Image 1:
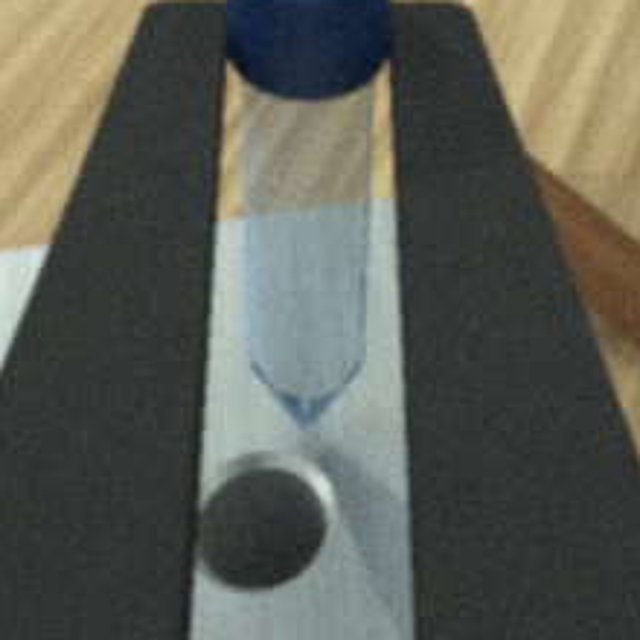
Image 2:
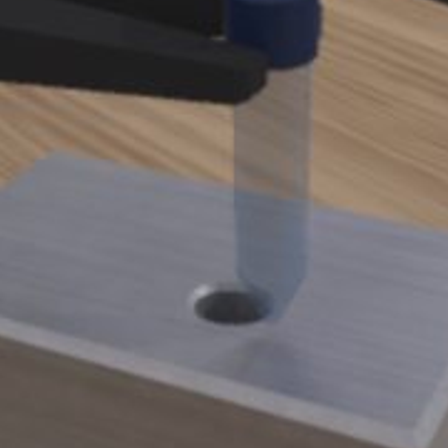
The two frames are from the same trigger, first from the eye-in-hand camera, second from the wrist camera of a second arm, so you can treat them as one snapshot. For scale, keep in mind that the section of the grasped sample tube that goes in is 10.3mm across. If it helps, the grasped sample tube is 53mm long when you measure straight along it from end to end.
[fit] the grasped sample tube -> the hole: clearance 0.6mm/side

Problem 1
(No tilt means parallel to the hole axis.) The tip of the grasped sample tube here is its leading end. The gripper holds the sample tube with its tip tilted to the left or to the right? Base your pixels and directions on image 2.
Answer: The tip is tilted to the right.
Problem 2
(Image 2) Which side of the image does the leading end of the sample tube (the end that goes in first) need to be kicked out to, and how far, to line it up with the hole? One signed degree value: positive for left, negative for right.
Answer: 2°
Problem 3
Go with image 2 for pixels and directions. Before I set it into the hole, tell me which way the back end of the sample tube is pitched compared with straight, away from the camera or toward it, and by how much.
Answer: Toward the camera by 7°
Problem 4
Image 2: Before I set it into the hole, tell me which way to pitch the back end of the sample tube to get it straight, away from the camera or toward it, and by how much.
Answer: Away from the camera by 7°
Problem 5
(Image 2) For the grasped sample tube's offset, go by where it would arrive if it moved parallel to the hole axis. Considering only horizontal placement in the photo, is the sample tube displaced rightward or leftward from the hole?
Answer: It's displaced rightward.
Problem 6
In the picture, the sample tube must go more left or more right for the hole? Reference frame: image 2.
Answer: More left
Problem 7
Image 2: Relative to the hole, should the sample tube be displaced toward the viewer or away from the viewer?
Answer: Away from the viewer
